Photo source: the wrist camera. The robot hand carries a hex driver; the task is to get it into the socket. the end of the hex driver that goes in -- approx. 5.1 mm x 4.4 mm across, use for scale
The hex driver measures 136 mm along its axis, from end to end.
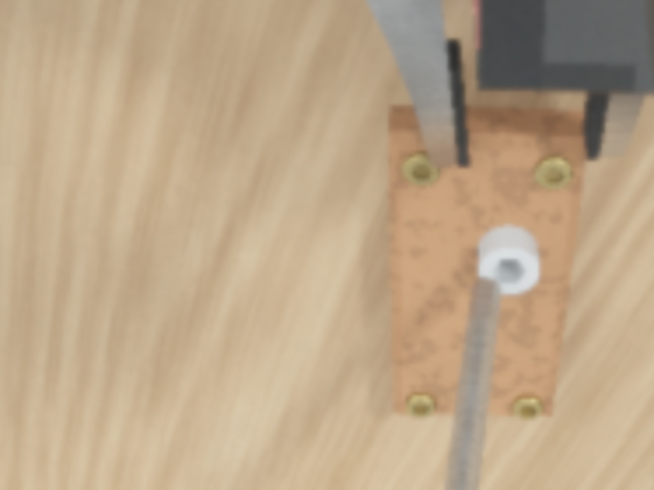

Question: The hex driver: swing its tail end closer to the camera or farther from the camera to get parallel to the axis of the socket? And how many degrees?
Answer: 5° closer
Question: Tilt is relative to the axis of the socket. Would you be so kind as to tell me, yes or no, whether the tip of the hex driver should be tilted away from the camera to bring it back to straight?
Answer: Yes
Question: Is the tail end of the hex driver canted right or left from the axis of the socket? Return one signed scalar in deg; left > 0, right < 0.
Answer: 7
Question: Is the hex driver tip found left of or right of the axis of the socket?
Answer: Left
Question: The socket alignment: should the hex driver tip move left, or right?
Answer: Right
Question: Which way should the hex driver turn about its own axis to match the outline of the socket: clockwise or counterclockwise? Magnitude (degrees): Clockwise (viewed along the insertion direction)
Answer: Unclear from this view: probably between 31° clockwise and 5° counterclockwise. I'd look again from closer, or from another side.
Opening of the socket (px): (509, 271)
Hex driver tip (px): (487, 285)
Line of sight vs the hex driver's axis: 45°
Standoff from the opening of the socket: 3.3 mm
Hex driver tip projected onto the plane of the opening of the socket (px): (486, 273)
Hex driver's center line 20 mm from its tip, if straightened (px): (490, 367)
